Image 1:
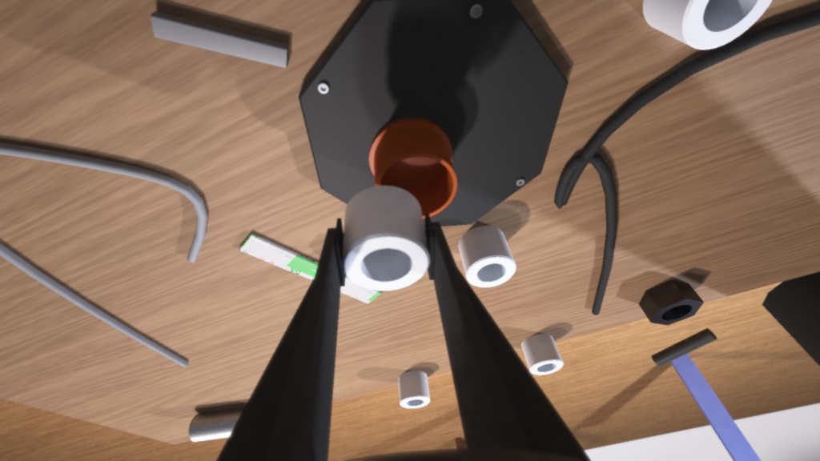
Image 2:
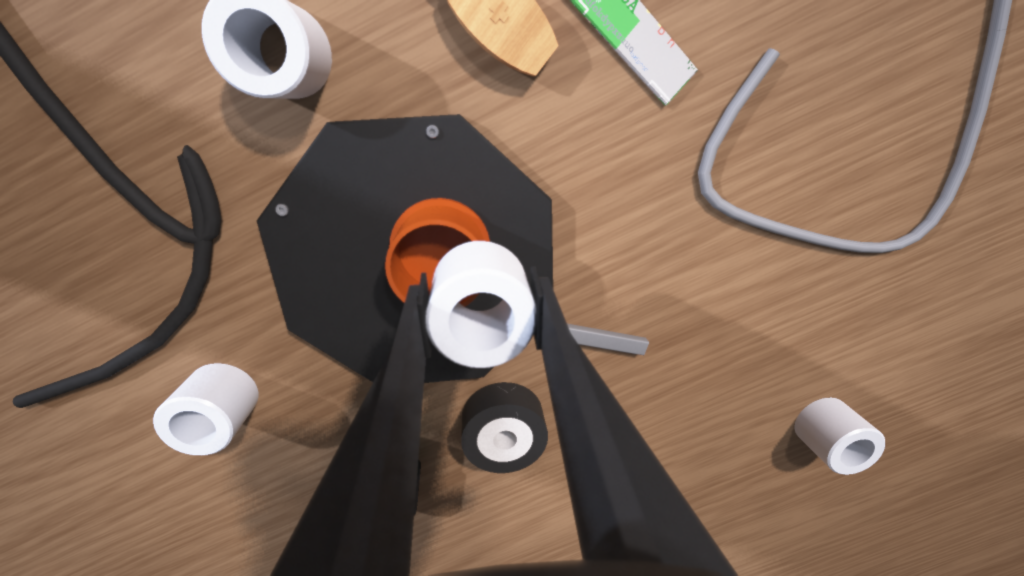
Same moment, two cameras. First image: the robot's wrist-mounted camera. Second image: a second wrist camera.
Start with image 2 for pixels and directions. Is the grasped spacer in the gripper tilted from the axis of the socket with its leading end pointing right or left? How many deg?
0 deg
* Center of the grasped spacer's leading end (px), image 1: (383, 216)
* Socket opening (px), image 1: (416, 189)
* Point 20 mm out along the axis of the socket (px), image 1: (422, 223)
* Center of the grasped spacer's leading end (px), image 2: (479, 286)
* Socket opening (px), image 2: (437, 269)
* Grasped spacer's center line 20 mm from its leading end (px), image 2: (481, 316)
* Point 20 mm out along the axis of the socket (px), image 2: (432, 293)
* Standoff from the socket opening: 15.5 mm
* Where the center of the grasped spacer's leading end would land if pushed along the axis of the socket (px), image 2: (478, 268)
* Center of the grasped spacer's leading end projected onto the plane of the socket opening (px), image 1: (382, 190)
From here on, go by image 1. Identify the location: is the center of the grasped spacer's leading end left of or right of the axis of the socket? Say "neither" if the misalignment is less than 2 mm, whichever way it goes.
Left
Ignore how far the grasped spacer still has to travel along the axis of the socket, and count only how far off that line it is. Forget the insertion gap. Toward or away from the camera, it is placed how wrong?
Too much toward the camera
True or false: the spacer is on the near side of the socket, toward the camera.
True
